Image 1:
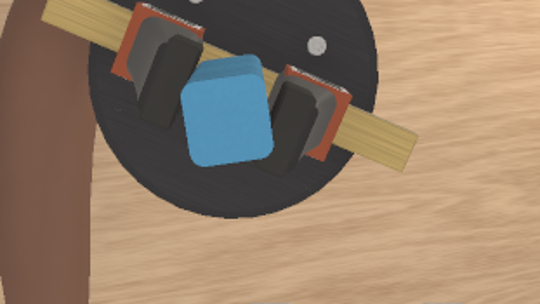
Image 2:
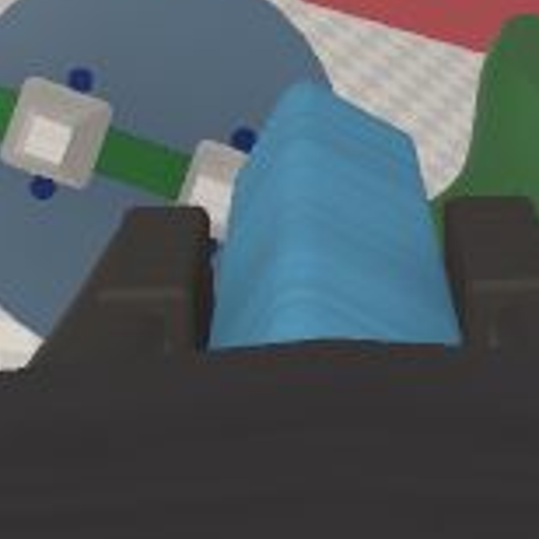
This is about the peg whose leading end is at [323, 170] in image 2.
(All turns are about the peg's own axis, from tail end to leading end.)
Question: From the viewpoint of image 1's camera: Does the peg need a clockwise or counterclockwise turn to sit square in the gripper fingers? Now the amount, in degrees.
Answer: Clockwise, 31°
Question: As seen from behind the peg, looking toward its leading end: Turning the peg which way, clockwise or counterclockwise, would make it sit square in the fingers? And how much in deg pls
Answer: Counterclockwise, 31°
